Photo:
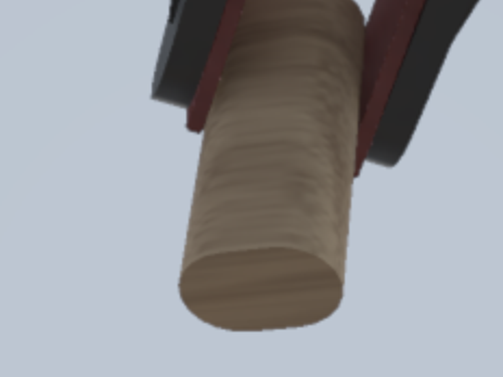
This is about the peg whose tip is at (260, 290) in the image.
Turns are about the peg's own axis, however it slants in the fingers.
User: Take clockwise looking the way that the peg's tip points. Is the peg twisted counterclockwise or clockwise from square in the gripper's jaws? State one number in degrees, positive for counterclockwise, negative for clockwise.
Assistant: -31.1
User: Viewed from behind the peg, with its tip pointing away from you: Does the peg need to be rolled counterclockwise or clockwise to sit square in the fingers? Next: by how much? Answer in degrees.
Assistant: counterclockwise, 31.1 deg
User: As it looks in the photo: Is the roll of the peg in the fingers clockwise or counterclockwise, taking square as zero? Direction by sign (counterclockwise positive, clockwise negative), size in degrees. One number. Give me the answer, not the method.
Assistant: +31.1
